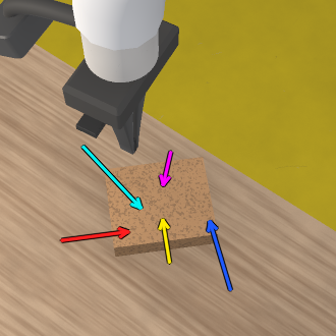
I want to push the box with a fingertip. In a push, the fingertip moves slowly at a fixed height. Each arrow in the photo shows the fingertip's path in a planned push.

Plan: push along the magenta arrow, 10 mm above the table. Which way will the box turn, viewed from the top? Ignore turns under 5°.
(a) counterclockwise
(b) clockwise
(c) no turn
c
